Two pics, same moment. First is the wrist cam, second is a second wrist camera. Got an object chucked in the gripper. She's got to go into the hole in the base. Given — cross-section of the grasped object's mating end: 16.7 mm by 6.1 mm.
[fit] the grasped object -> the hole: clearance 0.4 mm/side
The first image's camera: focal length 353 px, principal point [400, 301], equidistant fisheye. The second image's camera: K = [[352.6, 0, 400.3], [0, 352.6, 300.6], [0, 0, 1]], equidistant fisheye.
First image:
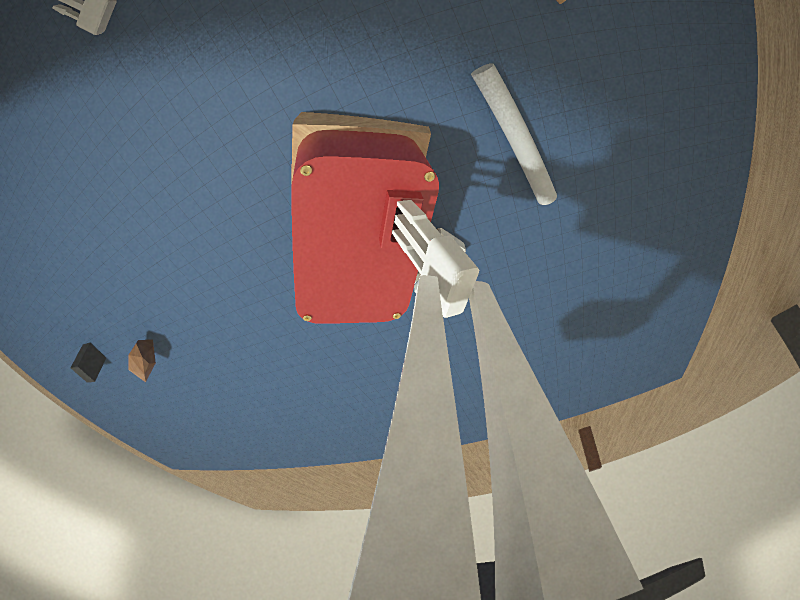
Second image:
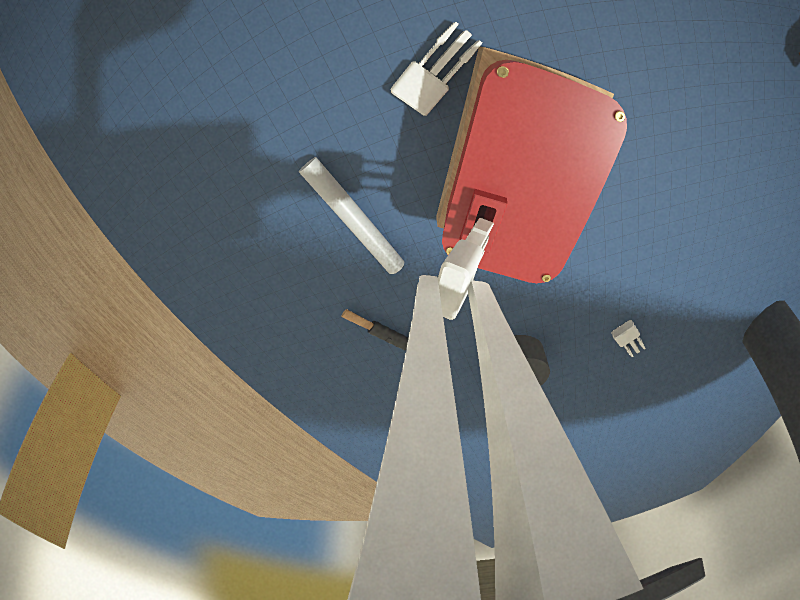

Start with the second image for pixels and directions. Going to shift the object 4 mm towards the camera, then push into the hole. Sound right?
Not yet. Tilt the object's rear end 14° right and 6° away from the camera, pivoting on its leading end. Then make that move, and push it straight in.

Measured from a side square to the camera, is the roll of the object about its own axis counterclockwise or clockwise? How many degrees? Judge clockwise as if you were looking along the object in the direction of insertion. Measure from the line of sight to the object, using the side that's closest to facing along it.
Counterclockwise, 11°

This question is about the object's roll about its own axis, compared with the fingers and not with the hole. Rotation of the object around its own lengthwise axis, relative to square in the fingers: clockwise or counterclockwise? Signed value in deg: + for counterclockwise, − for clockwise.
-1
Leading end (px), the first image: [401, 216]
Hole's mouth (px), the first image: [401, 224]
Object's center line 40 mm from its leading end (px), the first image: [454, 286]
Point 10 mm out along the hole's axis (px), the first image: [406, 239]
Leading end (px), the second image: [481, 236]
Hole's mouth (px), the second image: [482, 225]
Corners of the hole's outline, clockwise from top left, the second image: [480, 204], [497, 209], [484, 245], [468, 240]
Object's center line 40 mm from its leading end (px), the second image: [452, 287]
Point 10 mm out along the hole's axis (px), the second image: [482, 237]
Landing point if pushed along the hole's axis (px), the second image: [481, 234]
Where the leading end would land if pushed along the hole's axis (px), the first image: [401, 215]
